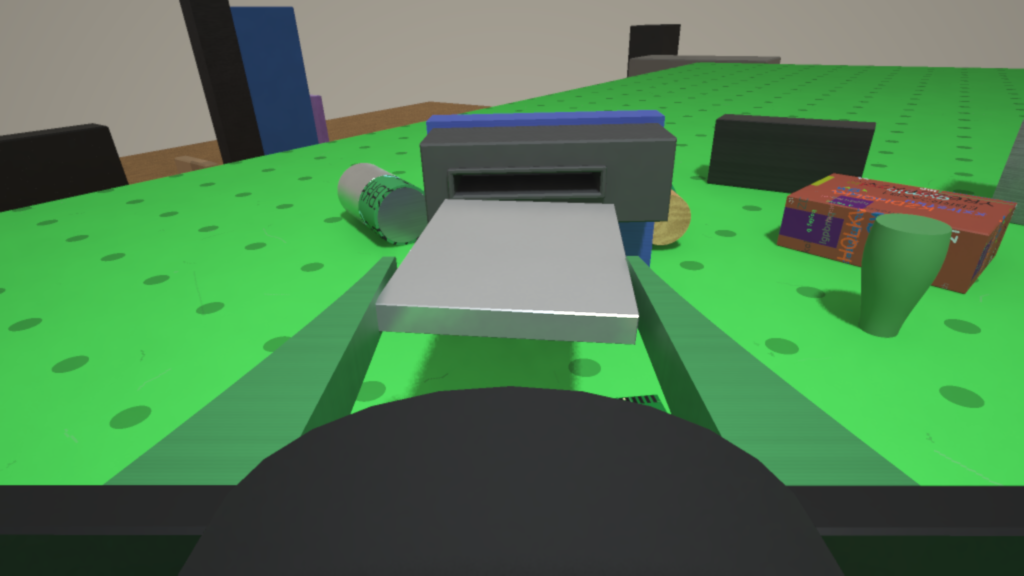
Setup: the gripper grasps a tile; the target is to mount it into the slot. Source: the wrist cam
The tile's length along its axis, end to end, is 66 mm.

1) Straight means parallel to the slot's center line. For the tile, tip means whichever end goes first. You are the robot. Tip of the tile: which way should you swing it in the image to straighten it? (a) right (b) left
b
